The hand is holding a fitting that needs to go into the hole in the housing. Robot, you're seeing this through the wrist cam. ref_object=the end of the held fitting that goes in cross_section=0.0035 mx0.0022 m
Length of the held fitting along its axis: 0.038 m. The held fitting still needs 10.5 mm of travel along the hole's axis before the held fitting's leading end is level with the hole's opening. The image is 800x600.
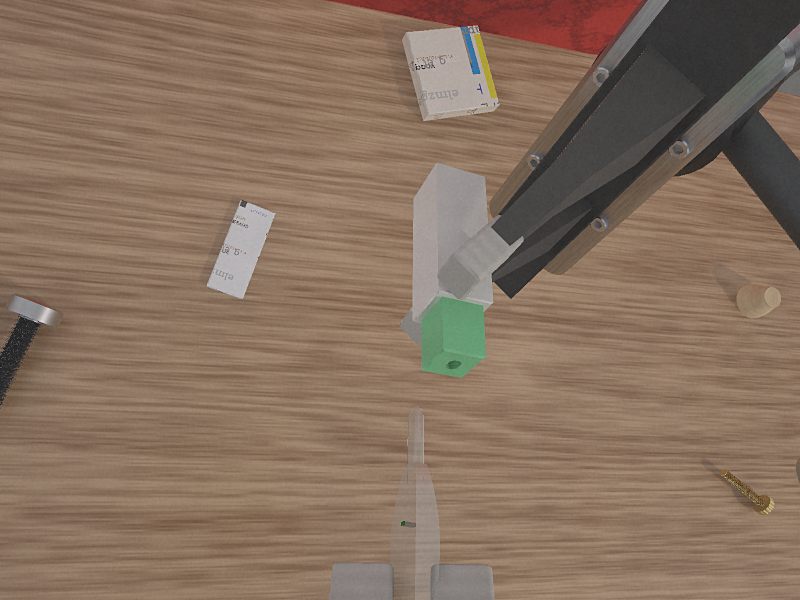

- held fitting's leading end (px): [416, 408]
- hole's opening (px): [453, 365]
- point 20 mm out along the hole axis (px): [455, 464]
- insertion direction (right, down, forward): [0.02, -0.85, 0.52]
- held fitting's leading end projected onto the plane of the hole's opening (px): [416, 357]
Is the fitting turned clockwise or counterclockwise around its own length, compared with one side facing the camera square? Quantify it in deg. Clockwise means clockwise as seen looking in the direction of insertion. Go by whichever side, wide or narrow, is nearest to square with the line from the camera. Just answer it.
clockwise, 32°
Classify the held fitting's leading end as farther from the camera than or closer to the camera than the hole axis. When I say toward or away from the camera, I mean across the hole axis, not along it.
closer
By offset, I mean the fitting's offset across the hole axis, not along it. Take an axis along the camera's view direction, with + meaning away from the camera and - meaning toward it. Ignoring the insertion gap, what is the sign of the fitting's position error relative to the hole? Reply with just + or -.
-
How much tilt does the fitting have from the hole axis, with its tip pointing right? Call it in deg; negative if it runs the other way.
0
